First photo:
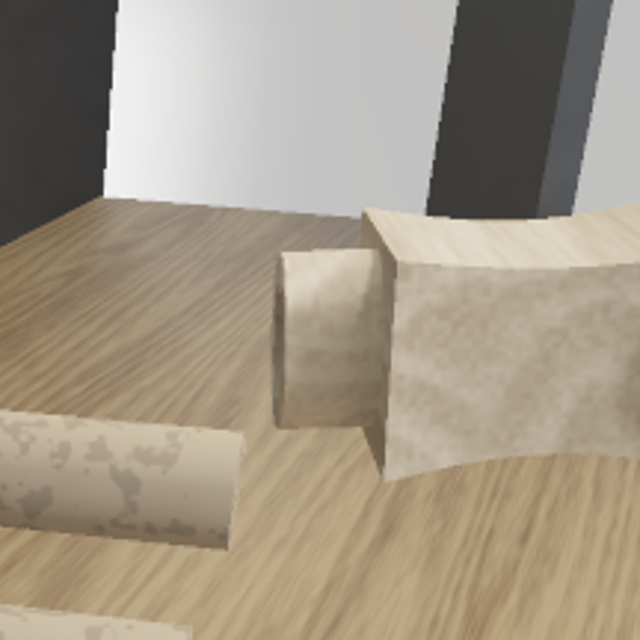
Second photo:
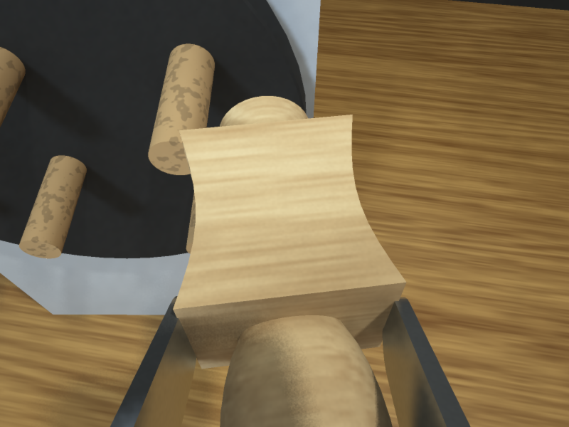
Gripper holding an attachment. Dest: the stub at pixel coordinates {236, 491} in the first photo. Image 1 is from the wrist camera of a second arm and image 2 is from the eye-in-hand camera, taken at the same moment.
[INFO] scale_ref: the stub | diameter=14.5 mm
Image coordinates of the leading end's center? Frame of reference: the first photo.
(277, 341)
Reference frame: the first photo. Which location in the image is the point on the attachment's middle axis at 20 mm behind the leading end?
(437, 336)
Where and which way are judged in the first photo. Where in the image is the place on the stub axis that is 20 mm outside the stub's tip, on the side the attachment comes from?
(408, 508)
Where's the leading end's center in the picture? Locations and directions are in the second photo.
(264, 132)
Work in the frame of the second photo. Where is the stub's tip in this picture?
(175, 159)
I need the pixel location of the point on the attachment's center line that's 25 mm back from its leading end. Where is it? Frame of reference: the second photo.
(275, 211)
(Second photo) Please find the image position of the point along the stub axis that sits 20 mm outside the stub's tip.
(164, 220)
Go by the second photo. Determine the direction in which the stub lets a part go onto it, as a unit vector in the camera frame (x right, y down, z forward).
[0.01, -0.84, 0.54]
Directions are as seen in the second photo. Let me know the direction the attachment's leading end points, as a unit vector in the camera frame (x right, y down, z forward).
[-0.12, -0.79, 0.60]
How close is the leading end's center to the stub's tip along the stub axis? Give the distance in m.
0.002 m
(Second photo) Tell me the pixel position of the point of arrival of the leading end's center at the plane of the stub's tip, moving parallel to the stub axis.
(264, 127)
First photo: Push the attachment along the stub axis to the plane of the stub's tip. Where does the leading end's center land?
(263, 340)
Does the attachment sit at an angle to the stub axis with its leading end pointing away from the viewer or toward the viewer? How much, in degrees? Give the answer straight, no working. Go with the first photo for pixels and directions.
6 degrees toward
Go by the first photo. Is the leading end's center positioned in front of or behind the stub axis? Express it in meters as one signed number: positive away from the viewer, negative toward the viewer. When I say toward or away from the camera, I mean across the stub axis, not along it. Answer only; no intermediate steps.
0.021
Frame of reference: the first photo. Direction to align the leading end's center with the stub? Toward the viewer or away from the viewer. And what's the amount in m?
0.021 m toward
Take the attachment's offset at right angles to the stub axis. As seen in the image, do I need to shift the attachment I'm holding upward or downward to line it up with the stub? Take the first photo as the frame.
downward
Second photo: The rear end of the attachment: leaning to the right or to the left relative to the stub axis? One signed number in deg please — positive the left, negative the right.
-6
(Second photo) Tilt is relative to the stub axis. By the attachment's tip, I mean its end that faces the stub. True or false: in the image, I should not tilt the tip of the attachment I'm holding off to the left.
True
